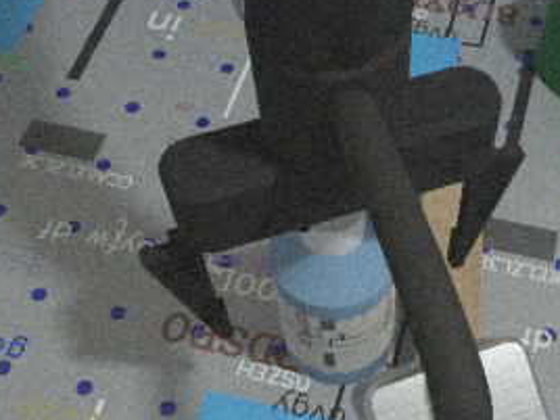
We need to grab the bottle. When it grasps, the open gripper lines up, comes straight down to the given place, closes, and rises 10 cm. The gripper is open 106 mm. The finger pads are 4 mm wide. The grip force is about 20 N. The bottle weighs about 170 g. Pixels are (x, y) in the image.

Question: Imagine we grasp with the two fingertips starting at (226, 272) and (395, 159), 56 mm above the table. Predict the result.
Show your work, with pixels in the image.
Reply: Way in: clear.
Between the pads: nothing. They close 6 mm to the side of it.
Answer: The fingers miss it, and close on air.
